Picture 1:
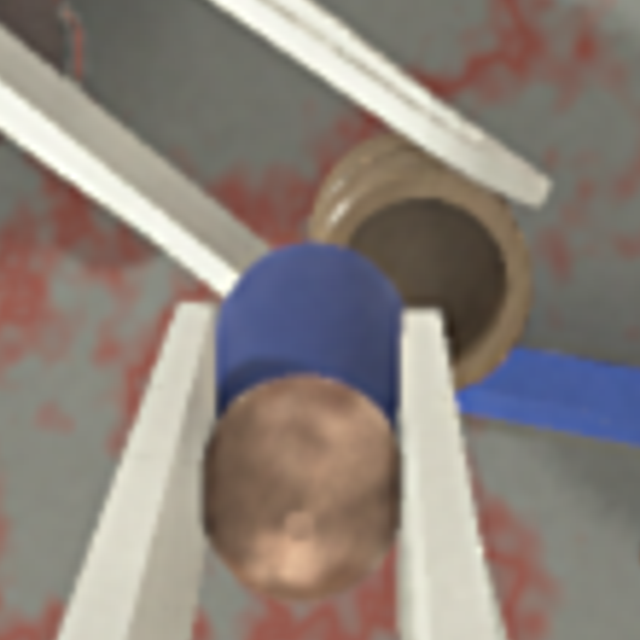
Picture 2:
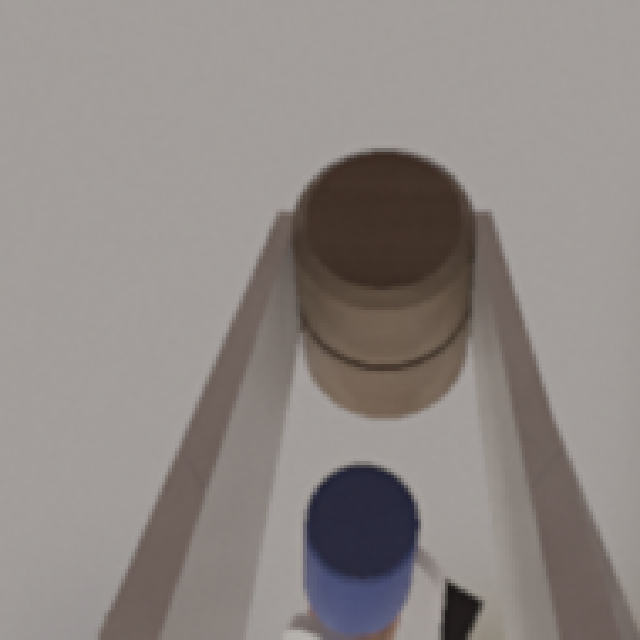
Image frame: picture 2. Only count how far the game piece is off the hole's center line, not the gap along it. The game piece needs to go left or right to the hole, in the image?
Right

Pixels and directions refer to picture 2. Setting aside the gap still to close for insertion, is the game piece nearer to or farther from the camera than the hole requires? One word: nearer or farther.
nearer

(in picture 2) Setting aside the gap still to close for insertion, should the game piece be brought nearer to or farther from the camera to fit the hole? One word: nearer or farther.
farther

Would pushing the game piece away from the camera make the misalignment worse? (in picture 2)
No

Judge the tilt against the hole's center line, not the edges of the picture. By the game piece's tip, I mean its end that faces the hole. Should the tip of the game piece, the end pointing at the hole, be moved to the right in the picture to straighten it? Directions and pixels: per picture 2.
No
